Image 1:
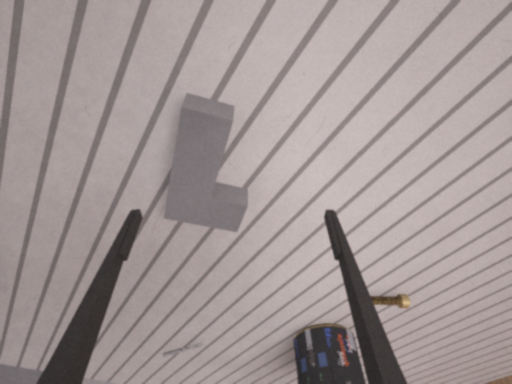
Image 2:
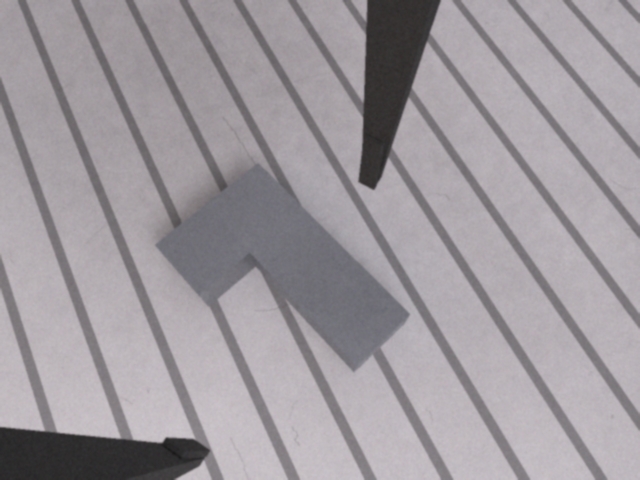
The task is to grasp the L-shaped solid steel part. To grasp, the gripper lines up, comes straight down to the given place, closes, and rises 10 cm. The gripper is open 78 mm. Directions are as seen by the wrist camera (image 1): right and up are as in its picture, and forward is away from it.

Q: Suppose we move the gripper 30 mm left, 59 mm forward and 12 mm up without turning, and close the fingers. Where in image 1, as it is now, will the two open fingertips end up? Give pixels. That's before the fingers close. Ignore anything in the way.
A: (128, 186) and (255, 186)

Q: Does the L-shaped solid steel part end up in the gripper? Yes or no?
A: Yes
